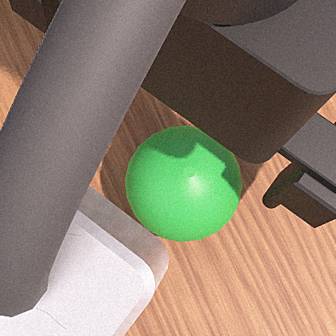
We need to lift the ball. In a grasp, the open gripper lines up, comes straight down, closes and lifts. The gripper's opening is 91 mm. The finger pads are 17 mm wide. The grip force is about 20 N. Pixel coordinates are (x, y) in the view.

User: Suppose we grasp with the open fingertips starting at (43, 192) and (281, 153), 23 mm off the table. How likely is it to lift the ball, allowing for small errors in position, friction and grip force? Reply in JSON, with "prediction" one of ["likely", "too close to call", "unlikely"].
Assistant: {"prediction": "likely"}
